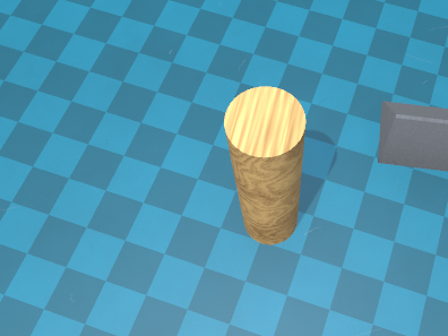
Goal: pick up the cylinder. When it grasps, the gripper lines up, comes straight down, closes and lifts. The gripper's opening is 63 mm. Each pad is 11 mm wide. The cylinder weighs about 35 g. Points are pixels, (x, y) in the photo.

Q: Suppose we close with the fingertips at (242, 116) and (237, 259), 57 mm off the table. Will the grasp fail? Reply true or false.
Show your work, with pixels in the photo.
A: Way in: clear.
The fingers overlap it by 43 mm from their tips.
Width at the pads: 27 mm
Once gripped, the pads press on it head-on.
Weight: about 35 g
Center of mass: (268, 179), 11 mm horizontally from the middle of where it's gripped
The pads can hold that.
Answer: false
